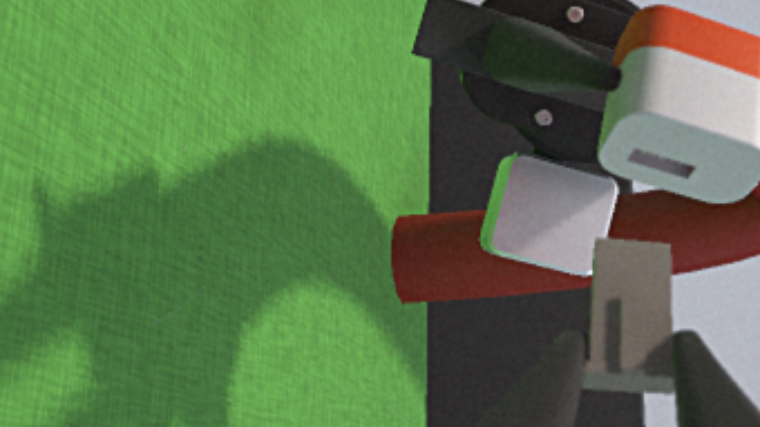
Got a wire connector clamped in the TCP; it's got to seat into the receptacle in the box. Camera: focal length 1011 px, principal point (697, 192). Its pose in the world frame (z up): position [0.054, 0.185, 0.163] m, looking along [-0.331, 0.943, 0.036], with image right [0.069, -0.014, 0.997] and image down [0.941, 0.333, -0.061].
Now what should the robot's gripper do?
Tilt the wire connector's rear end 6° to the left and 10° further from the camera, pivoting on its leading end. Twist it 12° clockwise, as seen from its rear end. Move the wire connector 3.4 mm to the right and 16.9 mm further from the camera. Then push it straight in.
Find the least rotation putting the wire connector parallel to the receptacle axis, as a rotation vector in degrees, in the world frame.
[3, 6, 9]
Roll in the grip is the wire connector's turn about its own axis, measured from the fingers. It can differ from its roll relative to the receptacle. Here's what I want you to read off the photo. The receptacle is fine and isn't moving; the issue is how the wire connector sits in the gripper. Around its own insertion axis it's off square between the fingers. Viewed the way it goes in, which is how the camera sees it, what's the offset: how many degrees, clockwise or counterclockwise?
8 degrees clockwise
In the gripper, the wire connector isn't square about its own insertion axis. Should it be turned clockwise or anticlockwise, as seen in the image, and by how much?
anticlockwise, 8°
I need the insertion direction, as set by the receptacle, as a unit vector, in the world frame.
[-0.96, 0.23, 0.16]
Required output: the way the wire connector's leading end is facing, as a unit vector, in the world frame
[-0.92, 0.38, 0.04]
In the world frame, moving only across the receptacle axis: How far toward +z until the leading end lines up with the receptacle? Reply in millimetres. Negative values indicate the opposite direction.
1.4
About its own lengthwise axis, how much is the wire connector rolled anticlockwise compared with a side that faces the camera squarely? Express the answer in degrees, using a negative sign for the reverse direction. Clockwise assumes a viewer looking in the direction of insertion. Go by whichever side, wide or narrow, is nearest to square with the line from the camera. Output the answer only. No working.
-7
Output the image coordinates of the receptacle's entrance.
(661, 163)
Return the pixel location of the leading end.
(631, 247)
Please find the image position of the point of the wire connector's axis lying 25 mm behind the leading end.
(630, 371)
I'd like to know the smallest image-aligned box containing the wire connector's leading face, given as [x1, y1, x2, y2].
[593, 236, 670, 258]
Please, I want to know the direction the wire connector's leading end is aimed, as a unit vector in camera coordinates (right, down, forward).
[-0.03, -0.74, 0.67]
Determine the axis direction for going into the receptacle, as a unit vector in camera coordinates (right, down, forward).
[0.09, -0.84, 0.54]
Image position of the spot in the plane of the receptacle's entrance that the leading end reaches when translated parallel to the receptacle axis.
(651, 112)
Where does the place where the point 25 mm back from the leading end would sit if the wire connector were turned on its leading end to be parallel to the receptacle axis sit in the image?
(612, 382)
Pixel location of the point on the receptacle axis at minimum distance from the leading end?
(644, 293)
